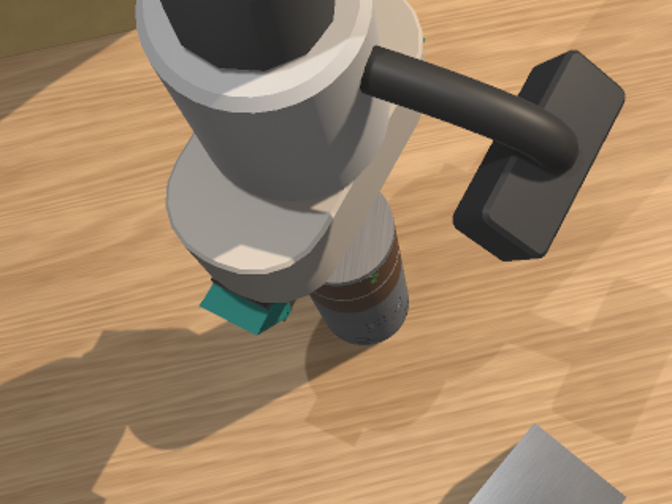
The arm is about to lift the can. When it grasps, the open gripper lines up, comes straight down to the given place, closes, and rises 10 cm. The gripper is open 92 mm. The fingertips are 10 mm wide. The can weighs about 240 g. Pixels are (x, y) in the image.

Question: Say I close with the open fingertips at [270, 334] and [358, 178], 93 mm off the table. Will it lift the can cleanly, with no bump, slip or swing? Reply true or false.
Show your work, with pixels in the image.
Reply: Way in: clear.
The fingers overlap it by 41 mm from their tips.
Width at the pads: 52 mm
Once gripped, the pads press on it about 10° from head-on.
Weight: about 240 g
Center of mass: [352, 270], 14 mm horizontally from the middle of where it's gripped
The pads can hold that.
Answer: true
